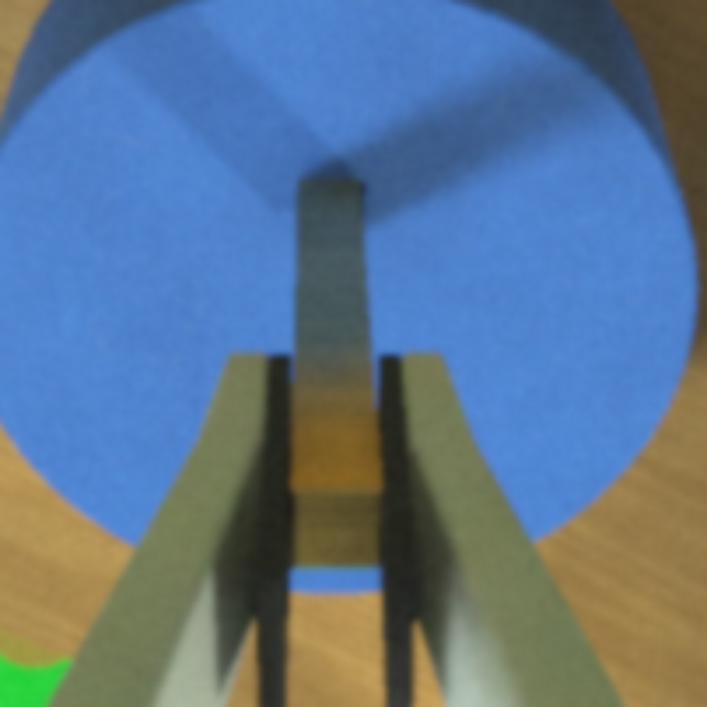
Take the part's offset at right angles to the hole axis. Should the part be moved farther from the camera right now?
Yes

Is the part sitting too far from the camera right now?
No

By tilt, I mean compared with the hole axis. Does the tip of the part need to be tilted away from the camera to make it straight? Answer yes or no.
no

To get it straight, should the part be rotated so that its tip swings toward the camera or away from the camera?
Toward the camera

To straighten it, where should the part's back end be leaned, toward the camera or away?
It should be leaned away from the camera.
